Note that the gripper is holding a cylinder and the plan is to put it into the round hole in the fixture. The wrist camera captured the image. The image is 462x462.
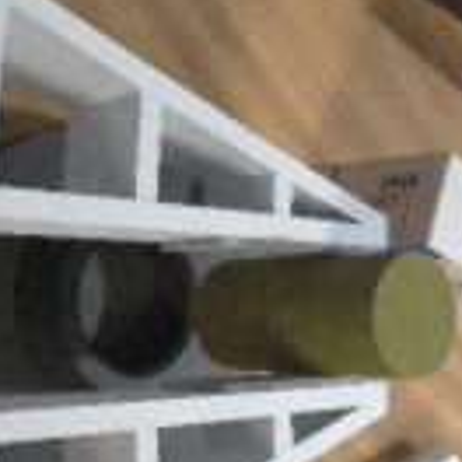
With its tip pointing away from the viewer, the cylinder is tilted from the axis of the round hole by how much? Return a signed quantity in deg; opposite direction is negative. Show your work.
If it were straight, the cylinder would be seen about 38° from end-on
It's seen about 38° from end-on
Its tail end leans 38 - 38 = 0°
Final answer: 0
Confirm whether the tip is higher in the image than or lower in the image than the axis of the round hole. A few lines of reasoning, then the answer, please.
Tip at [235, 314], round hole at [139, 300]
Gap along the axis ≈ 13.0 mm
Pushed straight in, it lands at [190, 314]
Its miss has a component of 14.0 px toward the bottom of the picture
Scale that way ≈ 5.95 px/mm
Offset = 14.0 / 5.95 = 2.4 mm
Final answer: Lower
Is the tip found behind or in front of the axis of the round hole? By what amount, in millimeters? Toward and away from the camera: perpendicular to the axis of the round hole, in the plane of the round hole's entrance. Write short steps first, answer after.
Tip at [235, 314], round hole at [139, 300]
Gap along the axis ≈ 13.0 mm
Pushed straight in, it lands at [190, 314]
Its miss has a component of 51.6 px away from the viewer
Scale that way ≈ 4.59 px/mm
Offset = 51.6 / 4.59 = 11.2 mm
Final answer: 11.2 mm behind
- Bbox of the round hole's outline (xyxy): [82, 230, 192, 371]
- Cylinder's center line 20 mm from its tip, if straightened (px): [313, 314]
